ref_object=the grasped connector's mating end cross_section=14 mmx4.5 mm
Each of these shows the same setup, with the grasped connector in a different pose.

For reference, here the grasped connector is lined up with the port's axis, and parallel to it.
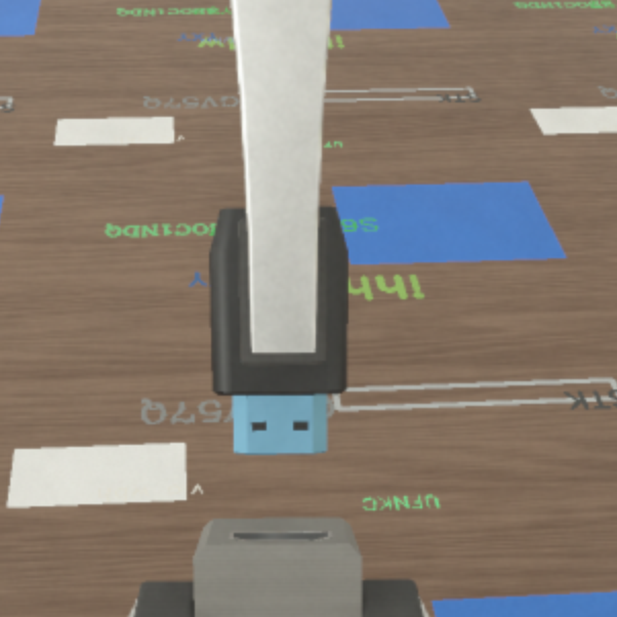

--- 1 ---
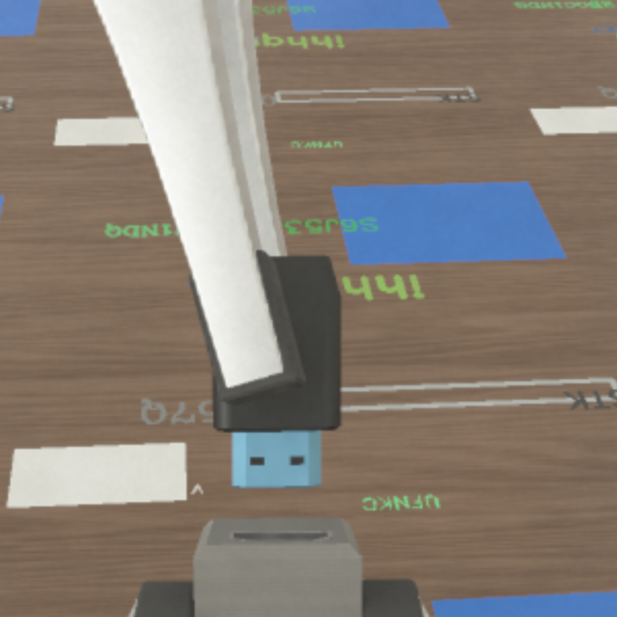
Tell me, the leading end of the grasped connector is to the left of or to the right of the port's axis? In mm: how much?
0.5 mm left

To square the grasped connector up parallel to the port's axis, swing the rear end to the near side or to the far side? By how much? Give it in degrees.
3° to the near side
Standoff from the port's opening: 6.8 mm

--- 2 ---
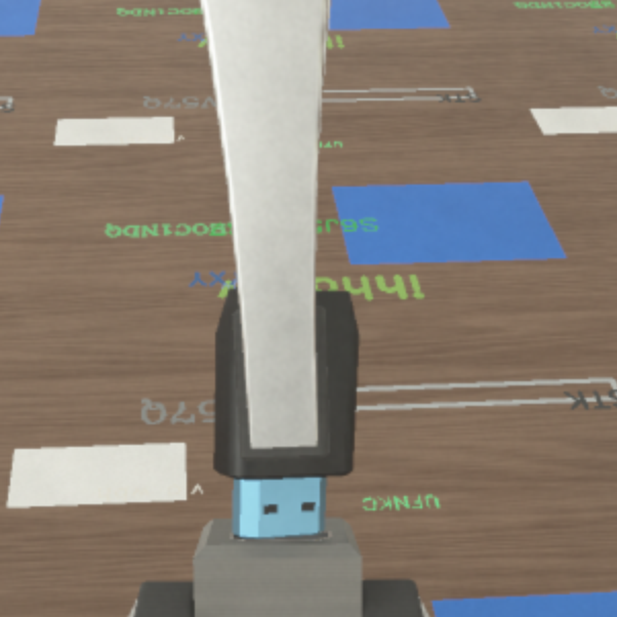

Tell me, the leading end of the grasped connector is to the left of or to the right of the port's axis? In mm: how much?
0.1 mm right

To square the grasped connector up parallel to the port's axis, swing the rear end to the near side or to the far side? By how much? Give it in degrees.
1° to the near side
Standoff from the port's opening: 1.9 mm
